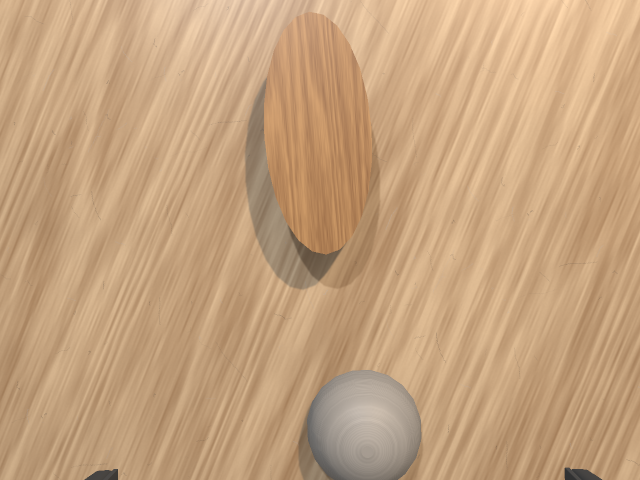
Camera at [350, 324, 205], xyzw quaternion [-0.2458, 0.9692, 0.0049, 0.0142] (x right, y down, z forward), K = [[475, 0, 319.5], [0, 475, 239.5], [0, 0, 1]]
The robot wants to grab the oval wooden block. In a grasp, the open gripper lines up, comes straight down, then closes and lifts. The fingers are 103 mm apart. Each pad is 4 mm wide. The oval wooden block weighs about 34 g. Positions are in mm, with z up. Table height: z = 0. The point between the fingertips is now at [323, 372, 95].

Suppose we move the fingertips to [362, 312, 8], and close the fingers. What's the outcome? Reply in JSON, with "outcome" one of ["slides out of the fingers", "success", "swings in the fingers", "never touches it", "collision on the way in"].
{"outcome": "success"}
